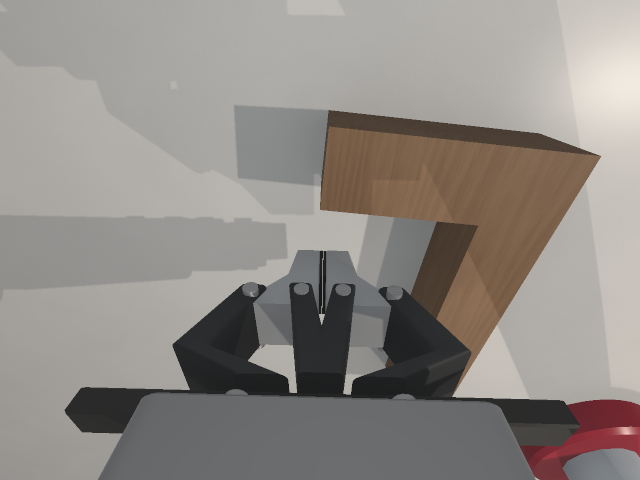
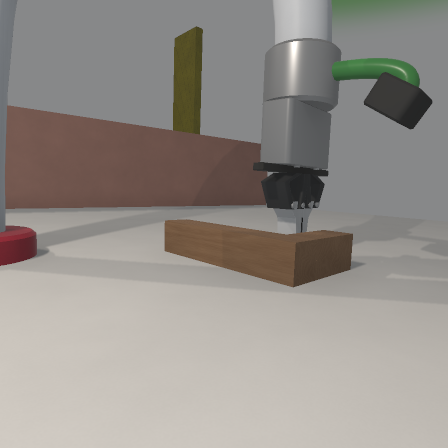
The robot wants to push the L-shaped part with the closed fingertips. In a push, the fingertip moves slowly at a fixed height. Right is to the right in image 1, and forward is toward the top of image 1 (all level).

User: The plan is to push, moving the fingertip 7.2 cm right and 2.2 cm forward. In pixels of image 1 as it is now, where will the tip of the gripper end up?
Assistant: (535, 222)

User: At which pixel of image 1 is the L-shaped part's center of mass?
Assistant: (441, 271)

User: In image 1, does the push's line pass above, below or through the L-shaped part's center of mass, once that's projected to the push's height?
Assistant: Above it

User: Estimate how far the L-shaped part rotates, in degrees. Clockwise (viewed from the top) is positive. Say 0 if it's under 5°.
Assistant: 20
